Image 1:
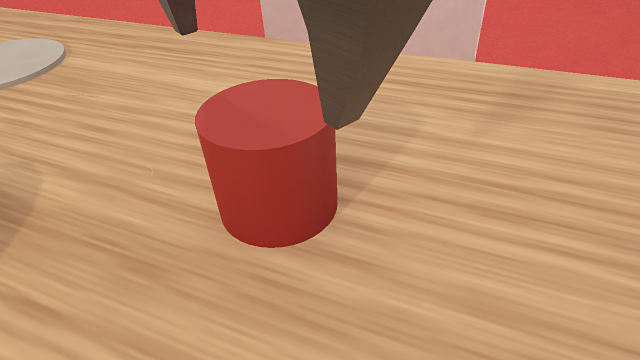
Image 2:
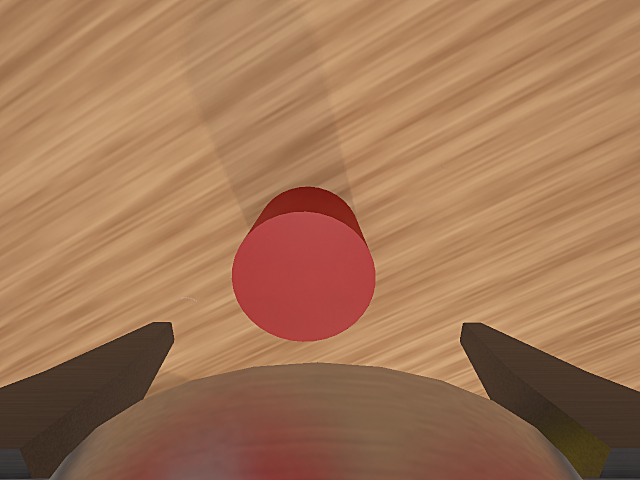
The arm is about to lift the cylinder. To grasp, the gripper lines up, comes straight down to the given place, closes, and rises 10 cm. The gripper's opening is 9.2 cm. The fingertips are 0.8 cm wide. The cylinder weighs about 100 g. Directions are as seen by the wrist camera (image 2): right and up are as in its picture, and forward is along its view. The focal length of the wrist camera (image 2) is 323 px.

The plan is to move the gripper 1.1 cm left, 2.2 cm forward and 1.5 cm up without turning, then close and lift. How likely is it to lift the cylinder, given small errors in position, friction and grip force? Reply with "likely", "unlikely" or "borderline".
likely

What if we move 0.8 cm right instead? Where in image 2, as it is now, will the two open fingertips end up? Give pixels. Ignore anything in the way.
(197, 331) and (485, 331)

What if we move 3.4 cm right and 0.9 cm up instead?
(278, 303) and (566, 304)

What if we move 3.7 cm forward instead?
(212, 306) and (423, 307)

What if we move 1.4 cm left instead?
(128, 331) and (417, 331)

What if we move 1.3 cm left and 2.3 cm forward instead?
(167, 314) and (402, 314)

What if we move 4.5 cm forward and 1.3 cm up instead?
(217, 275) and (418, 276)
